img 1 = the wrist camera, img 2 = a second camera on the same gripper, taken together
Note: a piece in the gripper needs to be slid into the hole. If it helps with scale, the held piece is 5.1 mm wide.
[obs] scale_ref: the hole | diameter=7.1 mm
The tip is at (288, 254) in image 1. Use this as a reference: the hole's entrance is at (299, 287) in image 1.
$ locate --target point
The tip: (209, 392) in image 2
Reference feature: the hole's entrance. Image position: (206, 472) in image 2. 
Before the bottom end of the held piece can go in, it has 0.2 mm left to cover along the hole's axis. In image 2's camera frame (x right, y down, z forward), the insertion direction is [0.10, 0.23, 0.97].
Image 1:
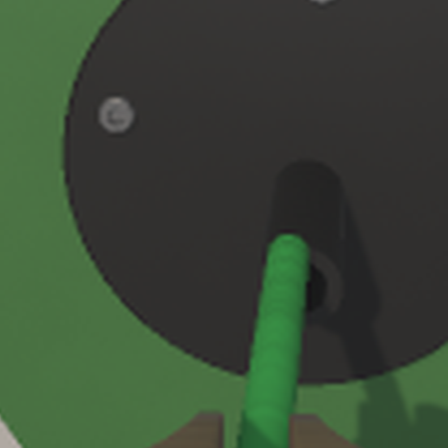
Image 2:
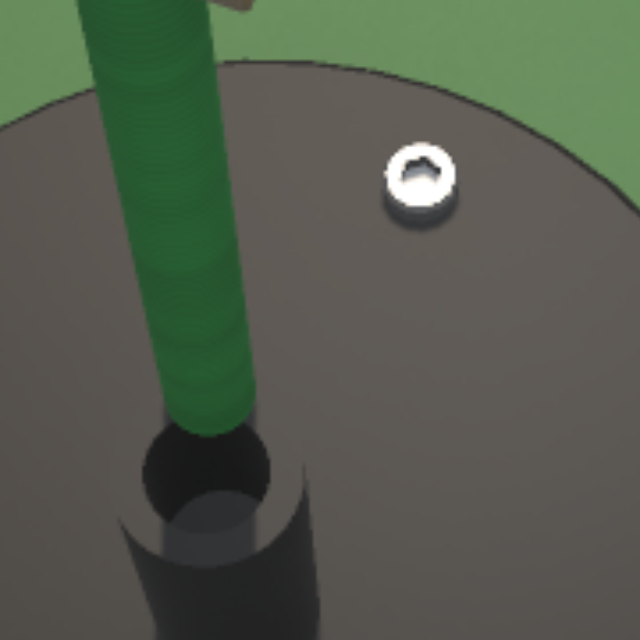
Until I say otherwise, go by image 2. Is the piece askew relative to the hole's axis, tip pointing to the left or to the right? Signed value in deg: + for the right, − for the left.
-1

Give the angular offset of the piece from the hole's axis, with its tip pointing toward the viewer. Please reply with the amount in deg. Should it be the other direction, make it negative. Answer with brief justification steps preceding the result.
If it were straight, the piece would be seen about 22° from end-on
It's seen about 24° from end-on
Its rear end leans 24 - 22 = 2° away from the viewer, so its tip points toward the viewer
Answer: 2

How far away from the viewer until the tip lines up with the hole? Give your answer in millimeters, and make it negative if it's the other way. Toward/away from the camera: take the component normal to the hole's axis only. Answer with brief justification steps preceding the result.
Image 2: tip at (209, 392), hole at (206, 472)
Image 1: tip at (288, 254), hole at (299, 287)
Let g be the gap along the axis, d the offset away from image 2's camera, and s the offset to the right in image 2
s ≈ 1.1 mm
In image 2 it looks 4.3 mm out along the axis: 0.35 g + 0.94 d - 0.01 s = 4.3
In image 1 it looks -3.7 mm out along the axis: 0.48 g - 0.71 d - 0.51 s = -3.7
Solving: g = 0.2 mm, d = 4.5 mm
Answer: -4.5

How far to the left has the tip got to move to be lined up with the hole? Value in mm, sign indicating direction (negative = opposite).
1.1
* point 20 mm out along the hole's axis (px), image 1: (290, 381)
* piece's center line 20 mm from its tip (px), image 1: (277, 339)
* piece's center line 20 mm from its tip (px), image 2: (180, 222)
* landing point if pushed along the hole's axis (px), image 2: (210, 393)
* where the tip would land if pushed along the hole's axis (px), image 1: (288, 253)
